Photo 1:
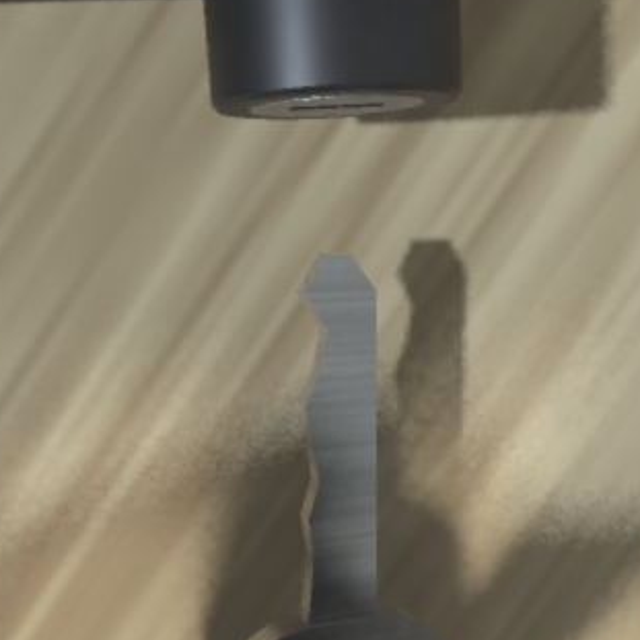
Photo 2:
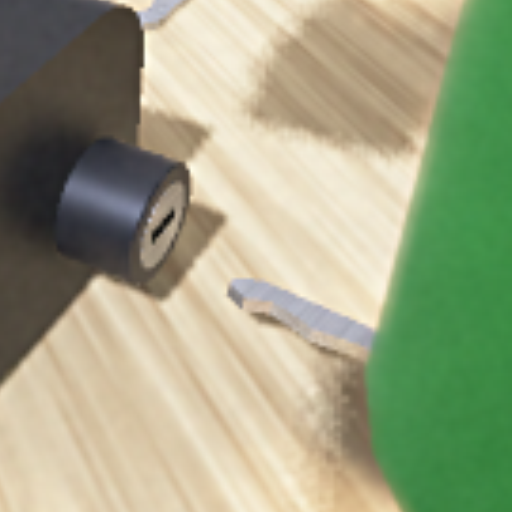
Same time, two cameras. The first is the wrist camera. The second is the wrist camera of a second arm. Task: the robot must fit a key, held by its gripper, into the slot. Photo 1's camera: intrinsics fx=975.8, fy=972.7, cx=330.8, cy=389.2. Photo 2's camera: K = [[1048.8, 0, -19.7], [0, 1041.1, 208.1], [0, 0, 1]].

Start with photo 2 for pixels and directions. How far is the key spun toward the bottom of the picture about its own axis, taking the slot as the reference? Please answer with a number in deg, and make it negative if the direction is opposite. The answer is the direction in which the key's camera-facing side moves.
-14

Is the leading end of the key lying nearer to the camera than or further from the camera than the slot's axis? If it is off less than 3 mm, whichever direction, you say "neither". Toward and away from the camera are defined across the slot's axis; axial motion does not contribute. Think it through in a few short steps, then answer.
Photo 2: tip at (231, 286), slot at (162, 225)
Photo 1: tip at (334, 252), slot at (337, 106)
Let g be the gap along the axis, d the offset away from photo 2's camera, and s the offset downward in photo 2
s ≈ 4.2 mm
In photo 2 it looks 11.1 mm out along the axis: 0.95 g + 0.31 d = 11.1
In photo 1 it looks -0.8 mm across the axis (right is positive): 0.62 d - 0.78 s = -0.8
Solving: g = 10.4 mm, d = 4.0 mm
Final answer: further
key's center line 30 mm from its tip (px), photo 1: (337, 614)
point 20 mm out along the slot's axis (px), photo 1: (351, 386)
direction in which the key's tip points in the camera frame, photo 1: [-0.01, -0.98, -0.18]
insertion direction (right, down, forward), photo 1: [-0.05, -0.98, -0.18]
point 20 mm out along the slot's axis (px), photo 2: (308, 281)
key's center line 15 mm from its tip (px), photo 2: (340, 334)
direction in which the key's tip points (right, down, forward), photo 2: [-0.80, -0.37, 0.48]
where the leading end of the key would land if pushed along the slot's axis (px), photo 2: (159, 257)
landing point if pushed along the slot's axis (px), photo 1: (327, 115)
